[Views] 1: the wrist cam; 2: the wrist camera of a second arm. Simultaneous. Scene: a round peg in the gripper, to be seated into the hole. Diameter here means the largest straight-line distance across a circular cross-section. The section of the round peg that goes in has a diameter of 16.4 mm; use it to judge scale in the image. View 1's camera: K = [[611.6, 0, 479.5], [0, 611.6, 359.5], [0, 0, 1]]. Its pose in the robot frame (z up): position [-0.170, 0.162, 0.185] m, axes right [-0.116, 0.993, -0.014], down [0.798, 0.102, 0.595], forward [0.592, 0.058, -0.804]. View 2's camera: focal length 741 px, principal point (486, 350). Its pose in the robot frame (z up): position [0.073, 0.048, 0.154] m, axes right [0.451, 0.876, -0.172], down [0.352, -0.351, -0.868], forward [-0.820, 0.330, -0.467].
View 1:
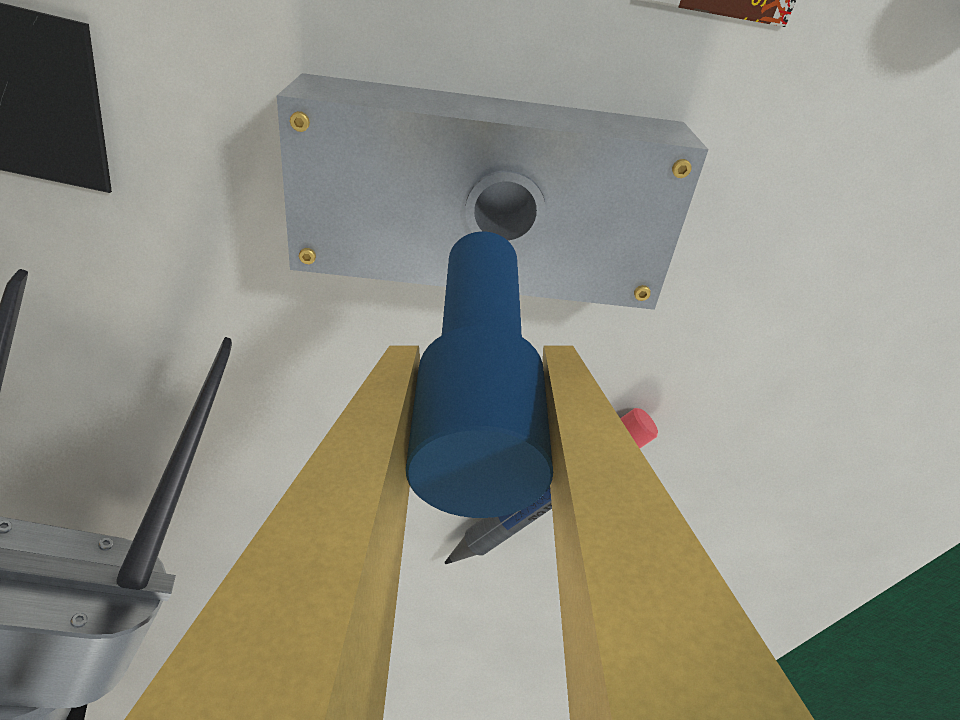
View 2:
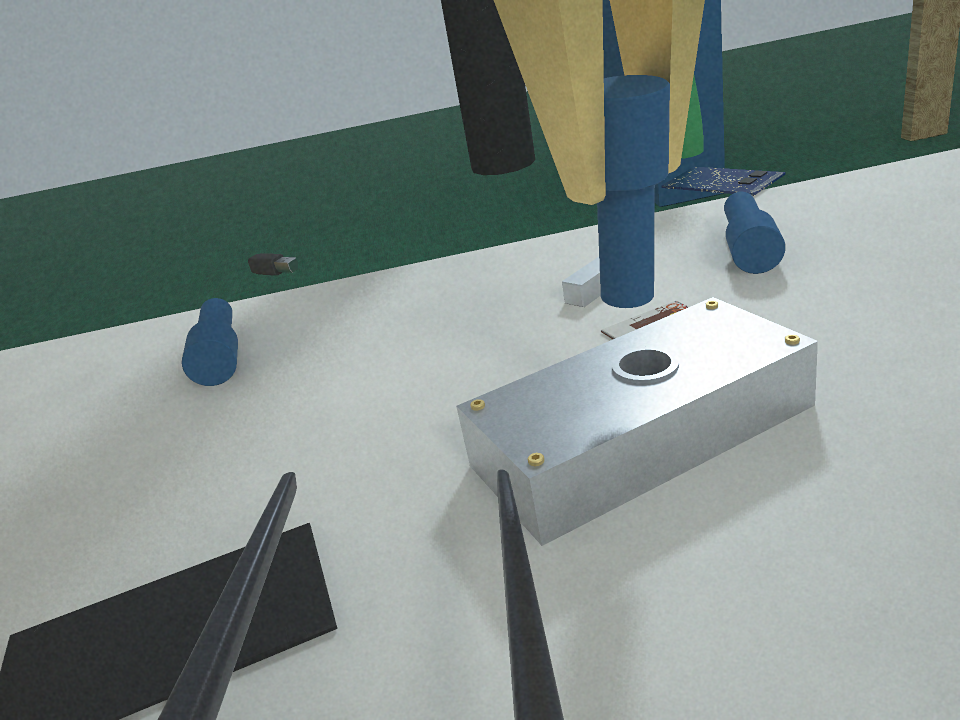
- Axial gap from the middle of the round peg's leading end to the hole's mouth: 27.4 mm
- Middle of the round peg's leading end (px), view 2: (627, 294)
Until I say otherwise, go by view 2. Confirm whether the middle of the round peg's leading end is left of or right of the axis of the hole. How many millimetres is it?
Left, 3.7 mm
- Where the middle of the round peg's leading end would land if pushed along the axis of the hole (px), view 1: (484, 215)
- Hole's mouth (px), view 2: (645, 362)
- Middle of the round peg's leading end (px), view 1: (482, 261)
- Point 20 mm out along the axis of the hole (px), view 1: (506, 244)
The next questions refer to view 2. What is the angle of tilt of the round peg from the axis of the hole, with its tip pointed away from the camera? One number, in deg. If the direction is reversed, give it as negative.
4
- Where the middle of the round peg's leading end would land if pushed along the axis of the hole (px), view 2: (634, 370)
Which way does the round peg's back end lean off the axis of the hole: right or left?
Right
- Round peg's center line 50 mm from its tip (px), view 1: (480, 416)
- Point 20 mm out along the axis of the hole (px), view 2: (640, 308)
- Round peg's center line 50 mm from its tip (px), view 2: (624, 135)
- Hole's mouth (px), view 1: (505, 211)
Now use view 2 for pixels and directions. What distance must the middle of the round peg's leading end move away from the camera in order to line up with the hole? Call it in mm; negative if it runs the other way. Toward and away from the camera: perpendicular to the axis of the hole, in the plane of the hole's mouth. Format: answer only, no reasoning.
4.6
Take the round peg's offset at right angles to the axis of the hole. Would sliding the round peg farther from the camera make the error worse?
No
